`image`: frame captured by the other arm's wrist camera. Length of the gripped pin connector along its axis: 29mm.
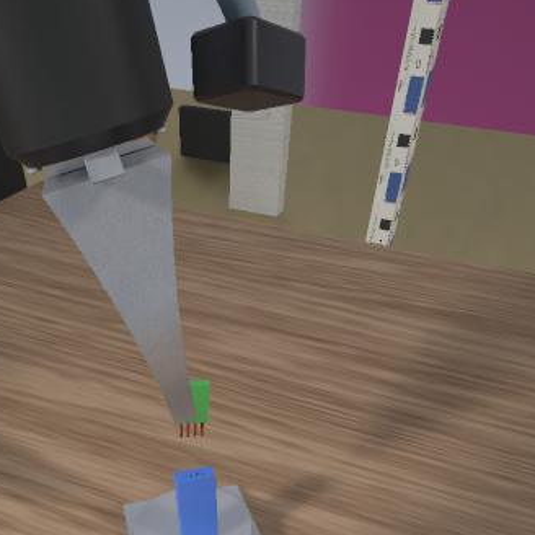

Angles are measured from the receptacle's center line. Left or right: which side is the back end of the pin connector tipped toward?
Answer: Right
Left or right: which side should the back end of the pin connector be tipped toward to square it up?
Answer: Left
